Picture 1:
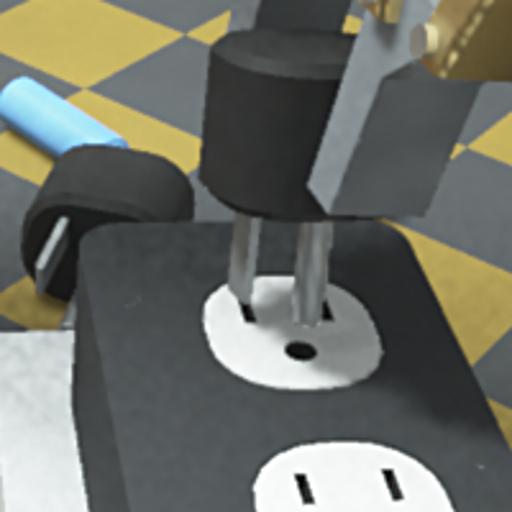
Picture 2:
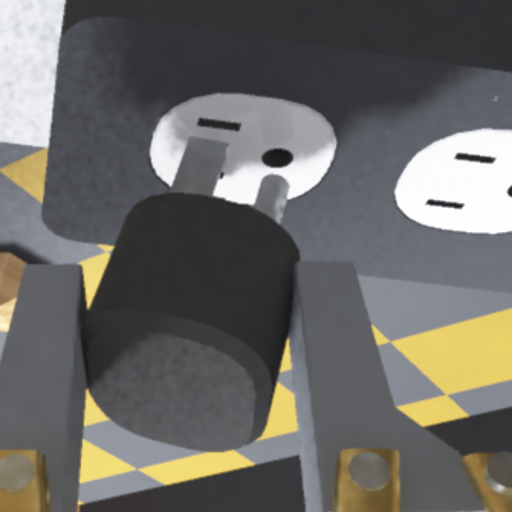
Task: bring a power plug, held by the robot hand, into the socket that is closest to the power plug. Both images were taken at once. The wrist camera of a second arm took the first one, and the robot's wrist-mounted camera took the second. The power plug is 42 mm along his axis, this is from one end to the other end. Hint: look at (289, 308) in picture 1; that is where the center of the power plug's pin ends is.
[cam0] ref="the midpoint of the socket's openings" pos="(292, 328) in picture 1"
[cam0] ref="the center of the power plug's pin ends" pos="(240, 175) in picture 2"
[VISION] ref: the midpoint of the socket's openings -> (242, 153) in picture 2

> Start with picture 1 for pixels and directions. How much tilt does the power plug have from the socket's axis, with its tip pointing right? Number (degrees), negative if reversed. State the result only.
+1
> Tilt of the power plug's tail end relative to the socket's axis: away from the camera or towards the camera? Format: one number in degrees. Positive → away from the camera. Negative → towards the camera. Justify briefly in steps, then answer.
Tip at (289, 308)
30 mm back along its center line: (309, 123)
If it were straight, that would be at (311, 142)
The difference has a component of 24.5 px away from the camera
At about 3.25 px/mm, that's 24.5 / 3.25 = 7.5 mm
Its tail end leans asin(7.5 / 30) = 14° that way, so its tip points towards the camera
Answer: +14
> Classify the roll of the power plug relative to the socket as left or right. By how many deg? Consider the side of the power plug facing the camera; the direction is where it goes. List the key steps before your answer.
Across its tip, its midline runs from (247, 310) to (330, 306)
Matched to the socket, that would run from (245, 307) to (333, 309)
So it's rolled about 11° right
Answer: right, 11°
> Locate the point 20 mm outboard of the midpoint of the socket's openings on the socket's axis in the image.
(306, 221)
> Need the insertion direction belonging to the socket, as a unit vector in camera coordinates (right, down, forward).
[-0.09, 0.87, 0.48]
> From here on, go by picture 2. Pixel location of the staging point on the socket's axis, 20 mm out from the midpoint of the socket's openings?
(243, 256)
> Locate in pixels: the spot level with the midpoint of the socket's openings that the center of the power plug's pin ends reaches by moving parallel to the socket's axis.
(239, 157)
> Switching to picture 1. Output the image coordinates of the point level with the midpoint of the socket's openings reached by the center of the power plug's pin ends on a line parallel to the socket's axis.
(286, 328)
